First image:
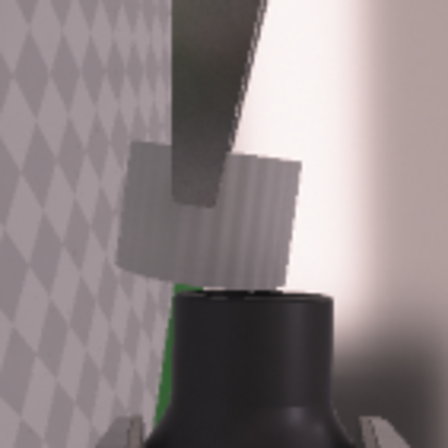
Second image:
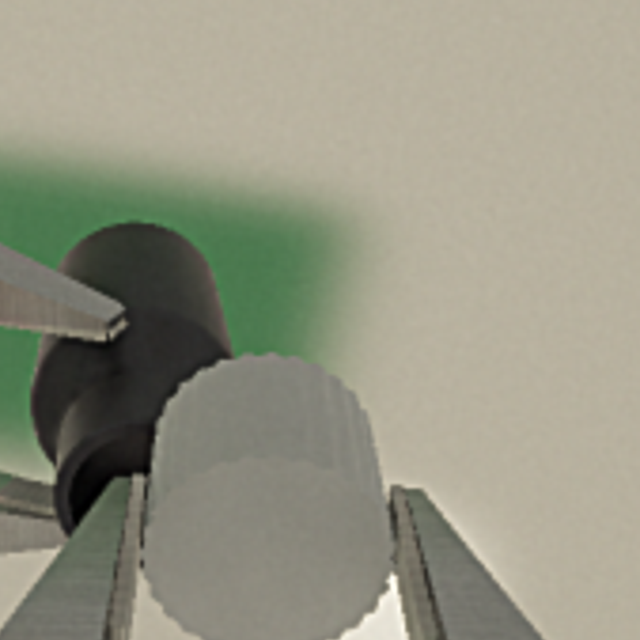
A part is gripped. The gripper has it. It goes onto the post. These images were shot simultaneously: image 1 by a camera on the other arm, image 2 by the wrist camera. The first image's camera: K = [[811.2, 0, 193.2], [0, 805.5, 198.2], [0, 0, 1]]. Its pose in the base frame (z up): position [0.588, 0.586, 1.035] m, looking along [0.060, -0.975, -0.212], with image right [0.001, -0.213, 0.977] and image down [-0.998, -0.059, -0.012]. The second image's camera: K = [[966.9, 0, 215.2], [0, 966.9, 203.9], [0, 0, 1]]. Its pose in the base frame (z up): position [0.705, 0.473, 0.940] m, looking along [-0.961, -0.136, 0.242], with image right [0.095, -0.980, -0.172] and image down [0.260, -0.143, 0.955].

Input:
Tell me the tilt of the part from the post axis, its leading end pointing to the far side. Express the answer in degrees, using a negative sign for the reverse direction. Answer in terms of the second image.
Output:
-5.5
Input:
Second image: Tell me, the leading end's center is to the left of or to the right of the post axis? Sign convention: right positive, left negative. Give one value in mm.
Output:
19
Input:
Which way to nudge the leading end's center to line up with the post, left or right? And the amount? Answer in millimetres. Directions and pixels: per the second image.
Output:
19 mm left
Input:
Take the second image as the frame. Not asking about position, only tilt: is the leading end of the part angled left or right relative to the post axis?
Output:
Right
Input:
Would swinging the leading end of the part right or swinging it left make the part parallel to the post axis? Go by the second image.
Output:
Left
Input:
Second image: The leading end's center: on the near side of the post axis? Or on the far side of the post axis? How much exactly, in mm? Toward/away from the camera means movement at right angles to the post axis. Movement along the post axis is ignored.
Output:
7 mm to the near side
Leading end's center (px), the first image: [200, 272]
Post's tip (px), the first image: [253, 294]
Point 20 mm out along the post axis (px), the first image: [255, 168]
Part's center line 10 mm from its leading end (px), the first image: [207, 217]
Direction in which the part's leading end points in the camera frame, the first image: [-0.13, 0.99, 0.07]
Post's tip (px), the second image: [140, 497]
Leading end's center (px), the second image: [263, 446]
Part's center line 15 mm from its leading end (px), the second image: [266, 519]
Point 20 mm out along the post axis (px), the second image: [142, 588]
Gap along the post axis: 3 mm
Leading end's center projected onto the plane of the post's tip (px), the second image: [261, 437]
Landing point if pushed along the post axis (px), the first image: [200, 286]
